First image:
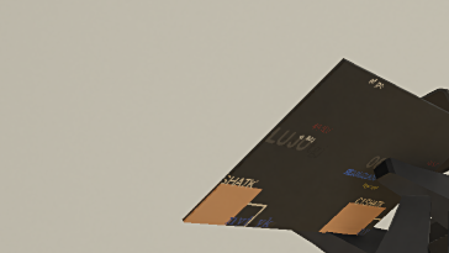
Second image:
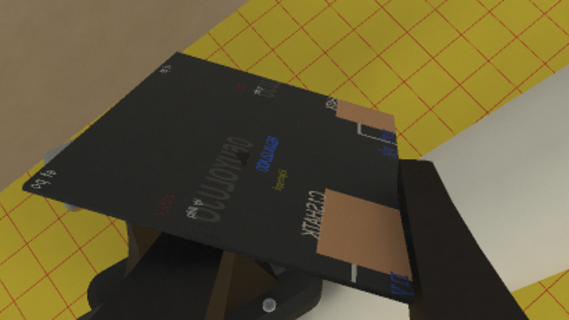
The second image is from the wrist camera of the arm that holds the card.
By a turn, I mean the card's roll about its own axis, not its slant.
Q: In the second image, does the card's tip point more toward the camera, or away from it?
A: Away
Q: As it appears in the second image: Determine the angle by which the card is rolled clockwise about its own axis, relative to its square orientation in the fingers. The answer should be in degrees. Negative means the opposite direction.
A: 13.7
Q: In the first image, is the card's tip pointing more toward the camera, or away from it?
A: Toward
